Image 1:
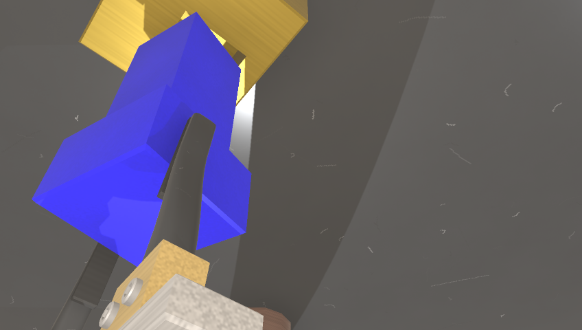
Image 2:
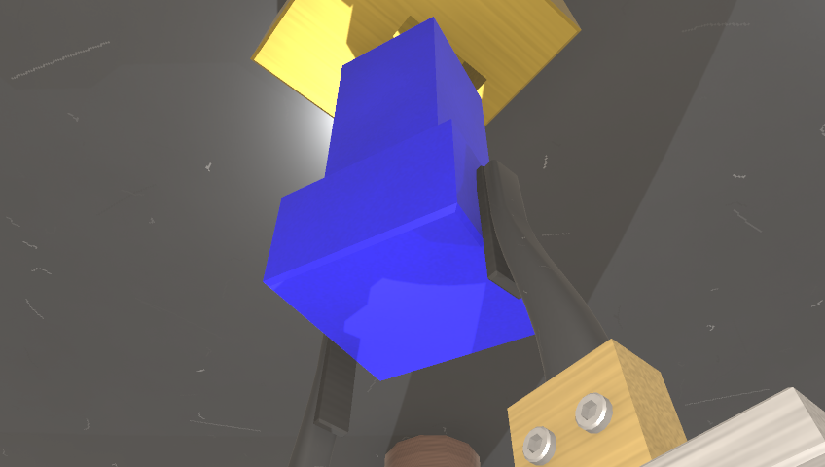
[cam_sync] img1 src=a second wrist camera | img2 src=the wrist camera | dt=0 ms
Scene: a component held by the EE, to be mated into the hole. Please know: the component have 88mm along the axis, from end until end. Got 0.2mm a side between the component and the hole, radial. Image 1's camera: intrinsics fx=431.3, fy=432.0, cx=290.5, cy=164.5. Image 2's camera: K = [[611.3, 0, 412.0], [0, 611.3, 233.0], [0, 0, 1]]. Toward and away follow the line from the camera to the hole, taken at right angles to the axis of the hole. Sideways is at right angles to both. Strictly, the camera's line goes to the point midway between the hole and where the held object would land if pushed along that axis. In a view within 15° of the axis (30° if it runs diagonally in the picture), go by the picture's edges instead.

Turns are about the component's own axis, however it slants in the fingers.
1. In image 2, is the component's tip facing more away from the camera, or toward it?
away

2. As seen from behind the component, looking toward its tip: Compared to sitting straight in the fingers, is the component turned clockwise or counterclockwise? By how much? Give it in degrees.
clockwise, 20 degrees
